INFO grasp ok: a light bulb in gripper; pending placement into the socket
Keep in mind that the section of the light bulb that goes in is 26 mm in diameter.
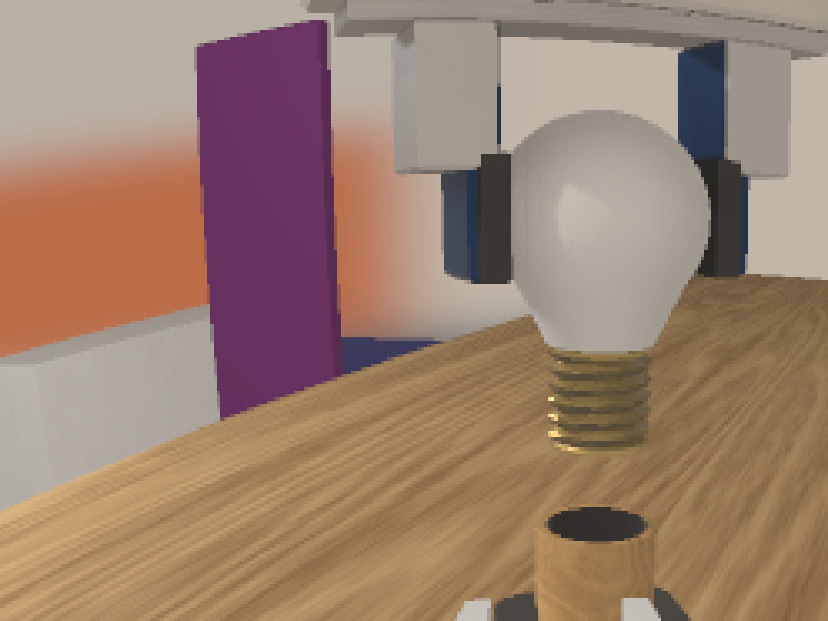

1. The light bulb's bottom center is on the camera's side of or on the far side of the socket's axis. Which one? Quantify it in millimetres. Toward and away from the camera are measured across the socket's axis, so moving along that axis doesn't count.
Hard to tell from this view: somewhere between 11 mm to the camera's side and 0 mm. I'd look again from closer, or from another side.

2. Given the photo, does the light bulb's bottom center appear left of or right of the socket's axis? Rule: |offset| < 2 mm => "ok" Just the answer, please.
ok

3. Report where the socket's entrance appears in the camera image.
(596, 523)

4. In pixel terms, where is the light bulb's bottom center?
(599, 445)

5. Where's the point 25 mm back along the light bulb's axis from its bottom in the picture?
(600, 347)

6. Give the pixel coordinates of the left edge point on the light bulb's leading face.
(552, 444)

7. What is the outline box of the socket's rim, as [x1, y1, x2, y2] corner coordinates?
[545, 507, 647, 542]

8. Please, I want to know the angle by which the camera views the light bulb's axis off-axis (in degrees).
75

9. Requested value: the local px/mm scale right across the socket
3.8

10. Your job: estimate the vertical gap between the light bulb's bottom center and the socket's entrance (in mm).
22

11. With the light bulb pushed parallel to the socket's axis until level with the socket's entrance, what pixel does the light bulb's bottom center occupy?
(598, 527)
